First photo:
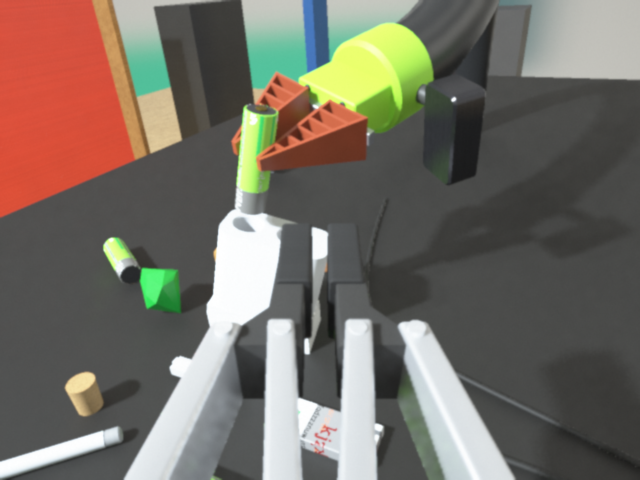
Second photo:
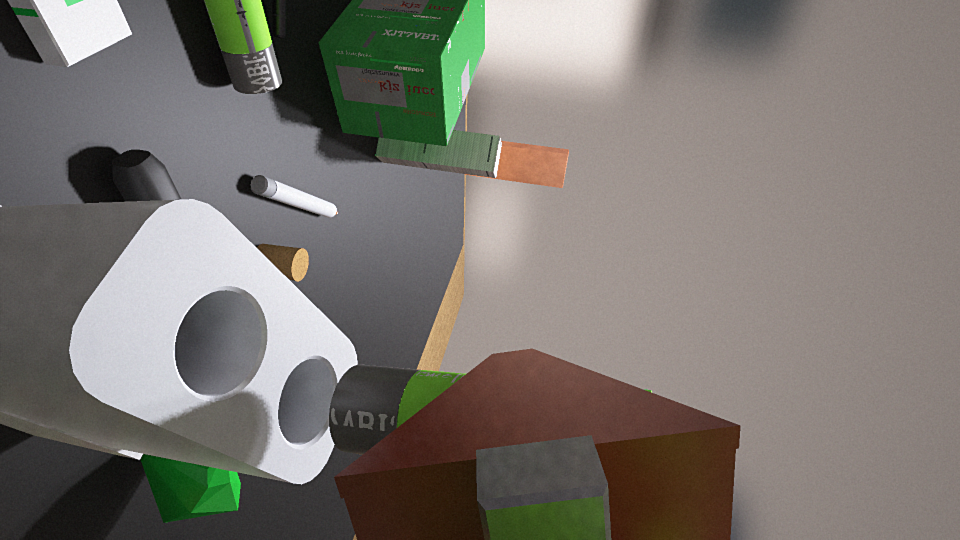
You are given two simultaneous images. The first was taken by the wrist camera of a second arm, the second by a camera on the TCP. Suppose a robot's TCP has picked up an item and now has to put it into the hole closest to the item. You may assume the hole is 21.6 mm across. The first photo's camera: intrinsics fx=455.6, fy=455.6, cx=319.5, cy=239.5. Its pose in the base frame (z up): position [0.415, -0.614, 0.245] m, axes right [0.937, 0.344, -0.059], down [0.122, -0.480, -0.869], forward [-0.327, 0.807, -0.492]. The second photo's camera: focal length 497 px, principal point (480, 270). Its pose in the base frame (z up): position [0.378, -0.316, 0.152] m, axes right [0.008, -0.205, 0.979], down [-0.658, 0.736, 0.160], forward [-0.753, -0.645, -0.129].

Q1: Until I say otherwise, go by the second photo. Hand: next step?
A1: It's lined up and straight, so slide it straight in.
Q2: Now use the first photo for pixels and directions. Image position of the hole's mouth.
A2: (248, 223)
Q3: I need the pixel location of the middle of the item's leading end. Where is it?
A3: (250, 207)
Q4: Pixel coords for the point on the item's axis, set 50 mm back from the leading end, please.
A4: (258, 140)
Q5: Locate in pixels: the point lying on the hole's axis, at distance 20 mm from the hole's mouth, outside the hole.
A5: (251, 199)
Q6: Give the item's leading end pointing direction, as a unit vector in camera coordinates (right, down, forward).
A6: [-0.18, 0.83, 0.54]
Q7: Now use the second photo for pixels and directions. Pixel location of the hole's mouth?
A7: (310, 401)
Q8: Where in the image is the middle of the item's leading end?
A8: (353, 407)
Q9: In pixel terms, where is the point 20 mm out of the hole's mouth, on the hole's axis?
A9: (378, 410)
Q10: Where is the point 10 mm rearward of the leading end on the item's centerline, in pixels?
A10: (389, 411)
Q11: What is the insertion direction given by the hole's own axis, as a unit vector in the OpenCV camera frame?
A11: [-0.94, -0.02, 0.33]
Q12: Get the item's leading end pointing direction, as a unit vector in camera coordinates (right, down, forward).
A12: [-0.95, -0.01, 0.33]
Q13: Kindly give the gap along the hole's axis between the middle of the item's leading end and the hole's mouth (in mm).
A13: 12.9 mm
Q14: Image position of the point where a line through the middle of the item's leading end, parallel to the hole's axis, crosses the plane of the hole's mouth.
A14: (310, 401)
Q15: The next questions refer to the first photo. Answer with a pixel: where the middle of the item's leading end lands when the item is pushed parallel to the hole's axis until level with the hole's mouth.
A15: (248, 223)
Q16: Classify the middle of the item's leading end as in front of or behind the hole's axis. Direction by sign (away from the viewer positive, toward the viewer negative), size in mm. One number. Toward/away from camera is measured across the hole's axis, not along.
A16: 0.1
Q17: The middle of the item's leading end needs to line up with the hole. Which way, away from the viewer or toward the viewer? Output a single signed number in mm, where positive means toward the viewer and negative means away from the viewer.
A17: 0.1
